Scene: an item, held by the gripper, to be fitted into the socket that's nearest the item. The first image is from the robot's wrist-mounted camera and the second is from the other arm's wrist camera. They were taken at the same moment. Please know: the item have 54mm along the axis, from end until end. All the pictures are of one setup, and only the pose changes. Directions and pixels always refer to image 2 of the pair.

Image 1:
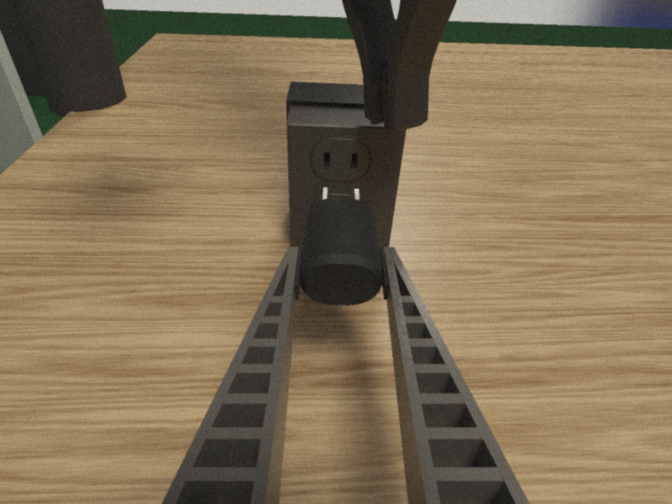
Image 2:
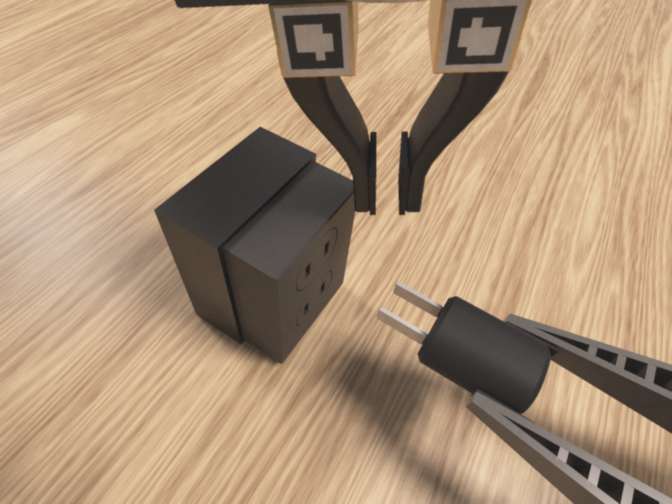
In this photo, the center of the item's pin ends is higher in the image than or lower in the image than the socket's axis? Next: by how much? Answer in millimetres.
0.1 mm lower
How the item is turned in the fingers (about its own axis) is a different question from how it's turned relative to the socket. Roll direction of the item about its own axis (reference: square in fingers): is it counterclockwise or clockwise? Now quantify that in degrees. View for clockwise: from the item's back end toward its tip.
2° clockwise
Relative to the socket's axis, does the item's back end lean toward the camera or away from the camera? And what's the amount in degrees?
0°
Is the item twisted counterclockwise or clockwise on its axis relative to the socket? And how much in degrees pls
0°
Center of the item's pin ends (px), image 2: [386, 299]
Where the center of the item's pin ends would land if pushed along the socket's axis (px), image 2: [317, 259]
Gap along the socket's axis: 30.0 mm

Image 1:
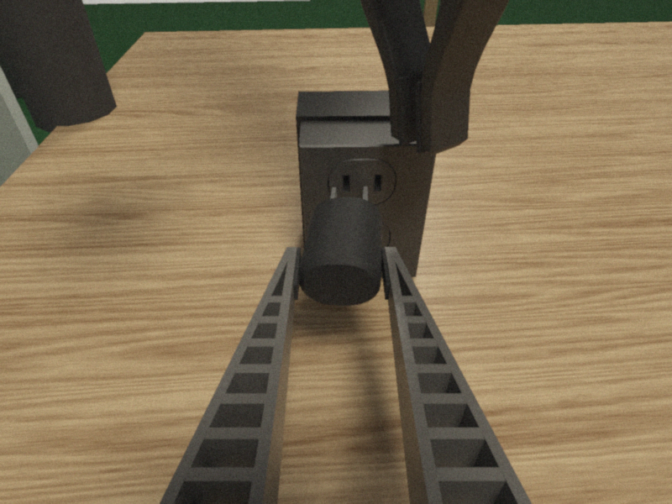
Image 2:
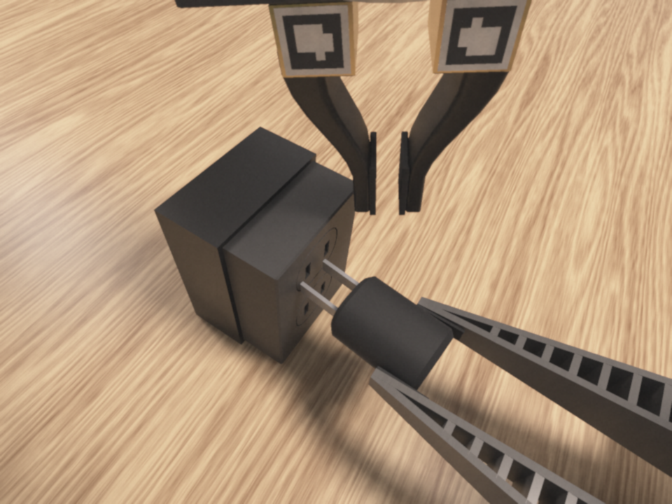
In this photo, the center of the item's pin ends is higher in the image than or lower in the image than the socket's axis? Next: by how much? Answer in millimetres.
6.0 mm lower
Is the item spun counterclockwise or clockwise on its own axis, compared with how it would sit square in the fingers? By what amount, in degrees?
5° counterclockwise
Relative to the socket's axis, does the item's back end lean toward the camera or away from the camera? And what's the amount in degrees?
4° toward
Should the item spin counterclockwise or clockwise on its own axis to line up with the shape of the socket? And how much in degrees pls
5° clockwise
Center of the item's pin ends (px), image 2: [312, 274]
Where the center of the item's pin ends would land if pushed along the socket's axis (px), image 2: [310, 273]
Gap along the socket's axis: 1.0 mm

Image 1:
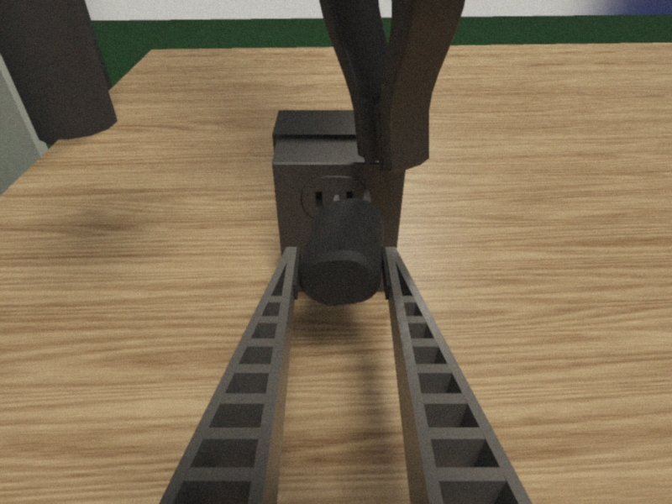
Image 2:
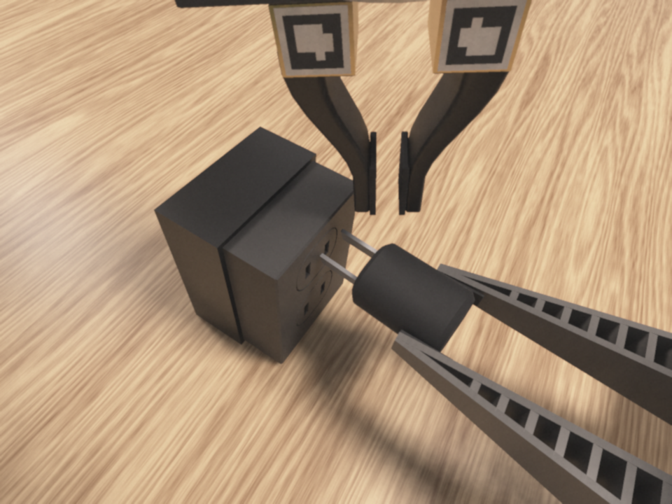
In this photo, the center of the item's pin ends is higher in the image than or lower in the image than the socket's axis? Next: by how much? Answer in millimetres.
7.3 mm higher
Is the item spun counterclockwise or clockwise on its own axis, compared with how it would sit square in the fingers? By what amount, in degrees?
15° counterclockwise
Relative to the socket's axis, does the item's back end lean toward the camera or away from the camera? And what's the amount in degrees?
6° toward
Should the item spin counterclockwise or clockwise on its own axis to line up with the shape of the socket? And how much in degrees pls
15° clockwise
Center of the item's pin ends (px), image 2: [332, 245]
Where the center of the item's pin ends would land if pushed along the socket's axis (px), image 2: [328, 243]
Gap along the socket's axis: 1.4 mm

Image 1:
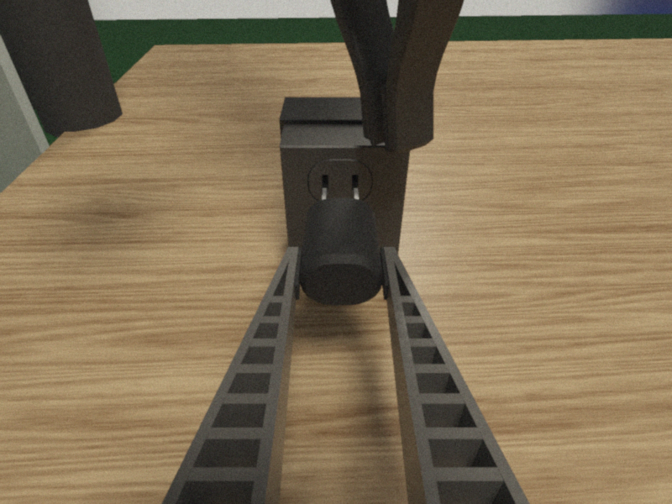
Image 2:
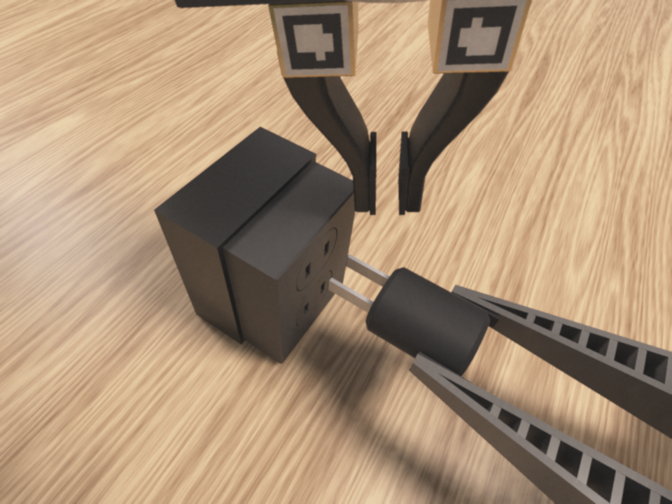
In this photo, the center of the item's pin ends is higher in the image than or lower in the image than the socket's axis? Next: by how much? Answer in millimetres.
0.0 mm
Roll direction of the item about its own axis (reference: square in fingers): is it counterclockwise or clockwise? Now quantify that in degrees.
0°
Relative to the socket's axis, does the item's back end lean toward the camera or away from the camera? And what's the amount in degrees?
0°
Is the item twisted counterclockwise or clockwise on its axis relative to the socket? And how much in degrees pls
0°
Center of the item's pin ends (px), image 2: [338, 271]
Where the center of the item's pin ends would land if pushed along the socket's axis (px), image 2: [317, 259]
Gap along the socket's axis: 9.3 mm

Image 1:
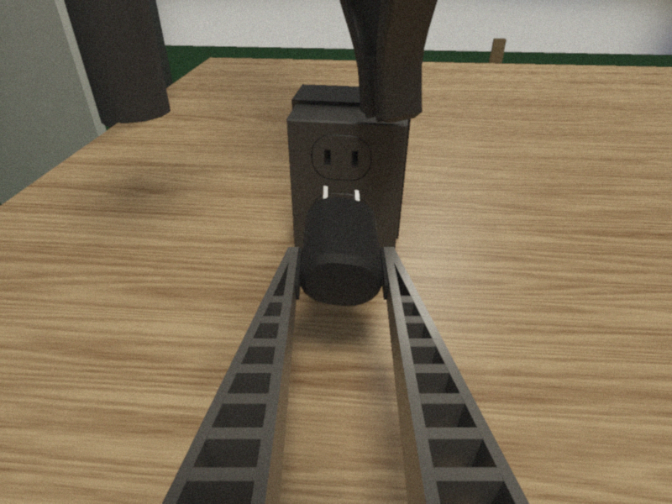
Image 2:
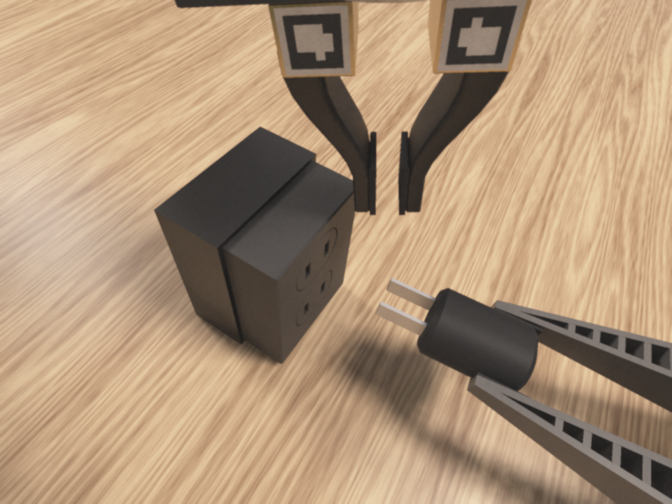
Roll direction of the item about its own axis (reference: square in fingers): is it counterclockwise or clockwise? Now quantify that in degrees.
9° clockwise
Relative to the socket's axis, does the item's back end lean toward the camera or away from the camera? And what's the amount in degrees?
7° away
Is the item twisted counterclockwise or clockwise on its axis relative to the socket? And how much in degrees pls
9° clockwise
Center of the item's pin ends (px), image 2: [383, 295]
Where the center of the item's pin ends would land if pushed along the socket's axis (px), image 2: [321, 260]
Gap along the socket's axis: 27.6 mm
